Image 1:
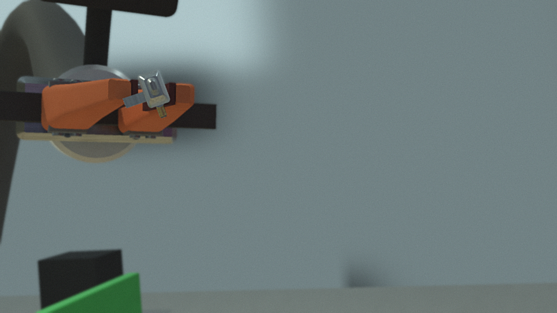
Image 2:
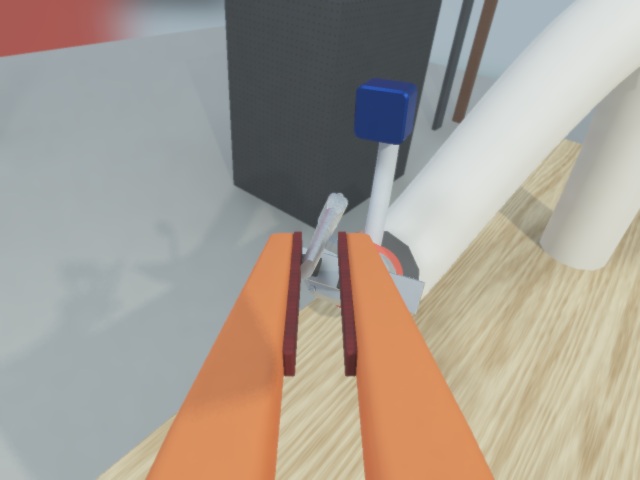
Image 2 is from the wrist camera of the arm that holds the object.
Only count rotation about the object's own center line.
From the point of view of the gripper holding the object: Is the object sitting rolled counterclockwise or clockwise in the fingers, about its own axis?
Clockwise
